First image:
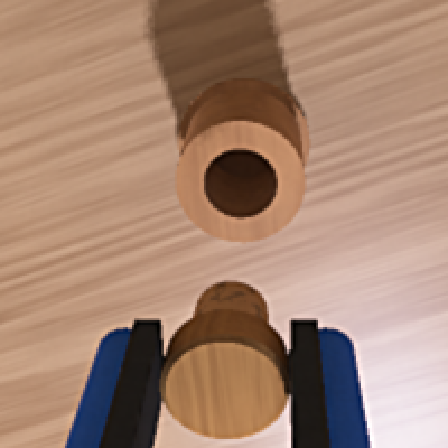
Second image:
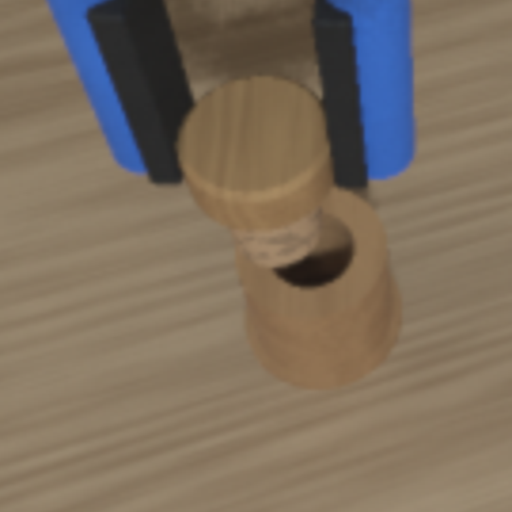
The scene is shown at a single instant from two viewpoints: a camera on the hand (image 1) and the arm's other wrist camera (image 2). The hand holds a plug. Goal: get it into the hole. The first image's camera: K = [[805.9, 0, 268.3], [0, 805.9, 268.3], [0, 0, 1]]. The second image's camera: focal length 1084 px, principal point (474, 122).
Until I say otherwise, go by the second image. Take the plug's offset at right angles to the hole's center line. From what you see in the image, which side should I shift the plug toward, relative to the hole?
The right
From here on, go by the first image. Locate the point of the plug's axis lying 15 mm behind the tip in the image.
(227, 356)
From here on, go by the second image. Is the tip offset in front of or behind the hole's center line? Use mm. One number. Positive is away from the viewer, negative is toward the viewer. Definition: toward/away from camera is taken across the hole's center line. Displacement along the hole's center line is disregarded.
-13.3
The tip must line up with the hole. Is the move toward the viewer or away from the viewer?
Away
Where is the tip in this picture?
(277, 227)
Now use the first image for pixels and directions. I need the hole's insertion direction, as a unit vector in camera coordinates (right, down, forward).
[0.00, -0.47, 0.88]
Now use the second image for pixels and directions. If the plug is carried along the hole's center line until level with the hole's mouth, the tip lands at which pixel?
(299, 317)
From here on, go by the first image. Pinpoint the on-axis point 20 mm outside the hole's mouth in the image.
(237, 221)
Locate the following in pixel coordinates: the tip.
(231, 312)
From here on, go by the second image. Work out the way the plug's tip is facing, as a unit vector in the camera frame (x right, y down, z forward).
[-0.02, 0.59, 0.80]
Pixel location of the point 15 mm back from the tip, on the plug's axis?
(265, 174)
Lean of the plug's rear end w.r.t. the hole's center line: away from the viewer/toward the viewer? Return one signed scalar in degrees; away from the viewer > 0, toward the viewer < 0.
0
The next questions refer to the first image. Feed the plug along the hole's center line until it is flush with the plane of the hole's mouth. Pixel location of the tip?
(237, 241)
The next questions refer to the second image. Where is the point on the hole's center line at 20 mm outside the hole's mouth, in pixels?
(300, 191)
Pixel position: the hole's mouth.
(311, 249)
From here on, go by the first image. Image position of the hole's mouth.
(240, 184)
